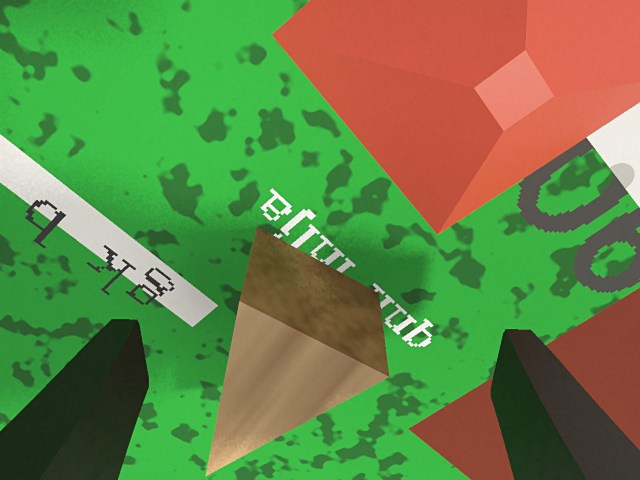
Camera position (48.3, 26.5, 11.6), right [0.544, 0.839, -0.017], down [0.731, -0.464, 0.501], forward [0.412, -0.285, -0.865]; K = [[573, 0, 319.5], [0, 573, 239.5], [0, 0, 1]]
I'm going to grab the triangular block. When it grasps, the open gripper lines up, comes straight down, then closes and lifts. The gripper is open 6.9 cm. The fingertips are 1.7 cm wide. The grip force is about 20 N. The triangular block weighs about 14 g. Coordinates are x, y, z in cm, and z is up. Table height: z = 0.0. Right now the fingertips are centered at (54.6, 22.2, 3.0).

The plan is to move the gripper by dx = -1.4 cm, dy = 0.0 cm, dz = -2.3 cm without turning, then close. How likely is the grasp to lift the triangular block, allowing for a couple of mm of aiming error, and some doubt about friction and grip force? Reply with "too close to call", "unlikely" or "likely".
too close to call

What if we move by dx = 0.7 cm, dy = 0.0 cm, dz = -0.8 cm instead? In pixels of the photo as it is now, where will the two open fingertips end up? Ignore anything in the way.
(177, 350) and (502, 358)
